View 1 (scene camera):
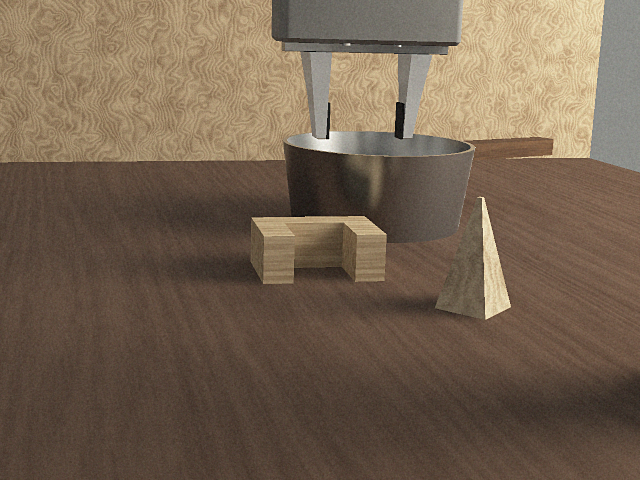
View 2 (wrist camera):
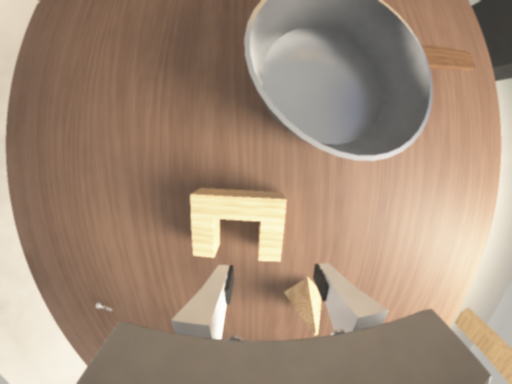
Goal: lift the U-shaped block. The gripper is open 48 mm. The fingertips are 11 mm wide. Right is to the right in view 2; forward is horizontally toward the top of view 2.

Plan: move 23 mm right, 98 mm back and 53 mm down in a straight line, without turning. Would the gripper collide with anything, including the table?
Yes.
